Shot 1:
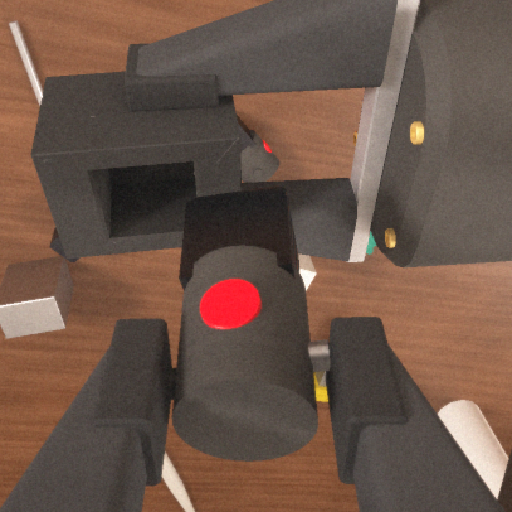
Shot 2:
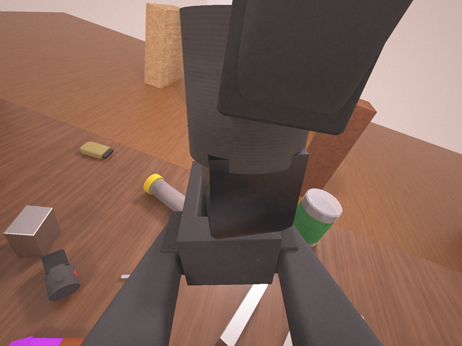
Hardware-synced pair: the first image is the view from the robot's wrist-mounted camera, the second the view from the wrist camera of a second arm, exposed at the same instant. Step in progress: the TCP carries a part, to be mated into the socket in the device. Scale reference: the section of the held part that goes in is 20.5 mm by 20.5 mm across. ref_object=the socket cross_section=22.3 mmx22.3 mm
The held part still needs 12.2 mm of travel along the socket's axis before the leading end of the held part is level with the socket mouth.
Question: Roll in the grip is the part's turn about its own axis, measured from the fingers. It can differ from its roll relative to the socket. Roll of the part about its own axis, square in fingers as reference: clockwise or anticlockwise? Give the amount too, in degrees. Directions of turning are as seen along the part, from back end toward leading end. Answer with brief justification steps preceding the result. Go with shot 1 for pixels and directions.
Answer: Across its leading end, its midline runs from [206, 226] to [284, 215]
Square in the fingers, that would run from [205, 221] to [284, 220]
So it's rolled about 10° anticlockwise
So: anticlockwise, 10°

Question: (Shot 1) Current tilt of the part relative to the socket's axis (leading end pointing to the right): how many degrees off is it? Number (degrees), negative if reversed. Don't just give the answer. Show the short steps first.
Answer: Leading end at [245, 220]
30 mm back along its center line: [245, 336]
If it were straight, that would be at [265, 338]
The difference has a component of 20.1 px to the left
At about 5.48 px/mm, that's 20.1 / 5.48 = 3.7 mm
Its back end leans asin(3.7 / 30) = 7° that way, so its leading end points to the right
So: +7

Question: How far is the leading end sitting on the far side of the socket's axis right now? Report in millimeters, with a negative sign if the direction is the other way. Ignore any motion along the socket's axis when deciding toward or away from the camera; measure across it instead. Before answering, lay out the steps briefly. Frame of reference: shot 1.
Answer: Shot 1: leading end at [245, 220], socket at [149, 204]
Shot 2: leading end at [242, 212], socket at [228, 193]
Let g be the gap along the axis, d the offset away from shot 1's camera, and s the offset to the right in shot 1
s ≈ 21.0 mm
In shot 1 it looks 3.9 mm out along the axis: 0.7 g + 0.71 d - 0.08 s = 3.9
In shot 2 it looks 4.0 mm across the axis (right is positive): -1.0 d - 0.01 s = 4.0
Solving: g = 12.2 mm, d = -4.2 mm
So: -4.2

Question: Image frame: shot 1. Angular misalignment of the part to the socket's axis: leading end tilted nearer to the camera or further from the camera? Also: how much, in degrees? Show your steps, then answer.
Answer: If it were straight, the part would be seen about 47° from end-on
It's seen about 44° from end-on
Its back end leans 47 - 44 = 3° nearer to the camera, so its leading end points further from the camera
So: further, 3°

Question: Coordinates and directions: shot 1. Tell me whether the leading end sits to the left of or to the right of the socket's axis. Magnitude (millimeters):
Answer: right, 21.0 mm

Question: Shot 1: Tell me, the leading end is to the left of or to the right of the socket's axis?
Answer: right

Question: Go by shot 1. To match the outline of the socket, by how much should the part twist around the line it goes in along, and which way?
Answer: Clockwise, 10°.

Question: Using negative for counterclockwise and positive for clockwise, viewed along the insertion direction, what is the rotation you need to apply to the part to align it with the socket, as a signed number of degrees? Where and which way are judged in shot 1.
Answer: +10°
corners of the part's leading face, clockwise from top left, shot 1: [196, 197], [278, 185], [289, 242], [215, 252]
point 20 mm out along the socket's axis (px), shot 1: [150, 270]
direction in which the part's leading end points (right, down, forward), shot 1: [-0.01, -0.70, 0.72]
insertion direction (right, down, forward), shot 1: [-0.13, -0.71, 0.69]
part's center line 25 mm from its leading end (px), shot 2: [248, 129]
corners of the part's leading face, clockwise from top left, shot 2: [208, 197], [261, 192], [282, 231], [216, 239]
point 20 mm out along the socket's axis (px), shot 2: [227, 150]
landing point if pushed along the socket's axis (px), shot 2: [241, 238]
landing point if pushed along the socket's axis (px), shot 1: [238, 183]

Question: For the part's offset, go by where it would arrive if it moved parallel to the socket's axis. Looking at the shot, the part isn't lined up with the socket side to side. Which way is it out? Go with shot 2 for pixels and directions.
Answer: Right

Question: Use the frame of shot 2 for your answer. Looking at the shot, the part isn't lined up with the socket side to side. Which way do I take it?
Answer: Left
